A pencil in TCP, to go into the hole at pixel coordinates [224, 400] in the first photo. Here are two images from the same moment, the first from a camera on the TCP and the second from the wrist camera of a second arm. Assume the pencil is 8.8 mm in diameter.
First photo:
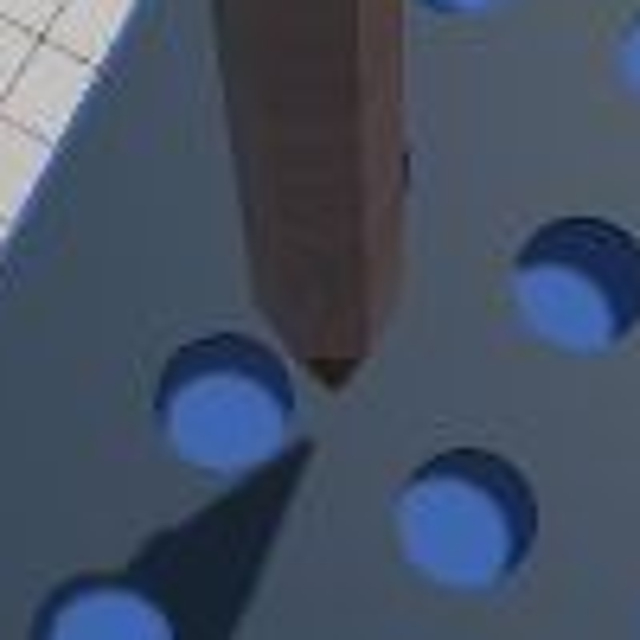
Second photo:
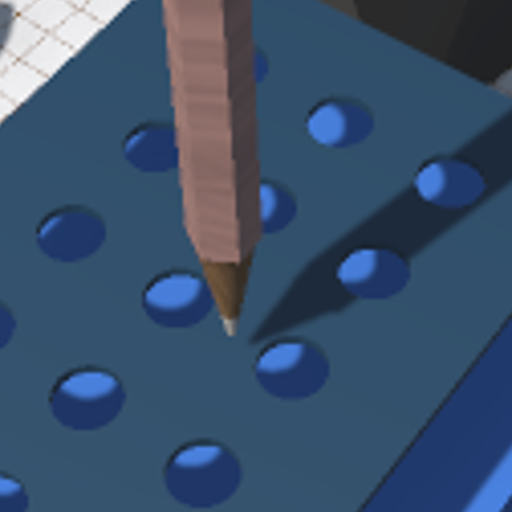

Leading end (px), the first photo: (334, 388)
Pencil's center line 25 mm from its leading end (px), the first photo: (326, 272)
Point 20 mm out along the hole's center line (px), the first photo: (210, 320)
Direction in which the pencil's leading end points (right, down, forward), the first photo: [0.00, 0.34, 0.94]
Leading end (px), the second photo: (232, 333)
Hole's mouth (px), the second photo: (292, 367)
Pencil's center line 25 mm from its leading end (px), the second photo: (222, 209)
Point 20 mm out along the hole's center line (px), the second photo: (287, 269)
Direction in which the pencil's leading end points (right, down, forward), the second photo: [0.02, 0.66, 0.75]
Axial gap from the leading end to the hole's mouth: 5 mm
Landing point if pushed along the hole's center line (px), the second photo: (234, 356)
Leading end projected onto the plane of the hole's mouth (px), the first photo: (335, 406)

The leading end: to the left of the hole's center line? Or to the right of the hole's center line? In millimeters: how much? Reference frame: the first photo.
7 mm right

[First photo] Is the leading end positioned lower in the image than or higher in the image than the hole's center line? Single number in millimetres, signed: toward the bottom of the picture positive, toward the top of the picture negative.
0

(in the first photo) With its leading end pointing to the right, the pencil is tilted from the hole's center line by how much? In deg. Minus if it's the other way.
1

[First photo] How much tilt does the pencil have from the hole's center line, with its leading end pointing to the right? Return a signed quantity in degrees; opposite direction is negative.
1

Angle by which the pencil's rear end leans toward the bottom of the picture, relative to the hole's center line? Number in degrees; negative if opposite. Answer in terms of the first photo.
-1
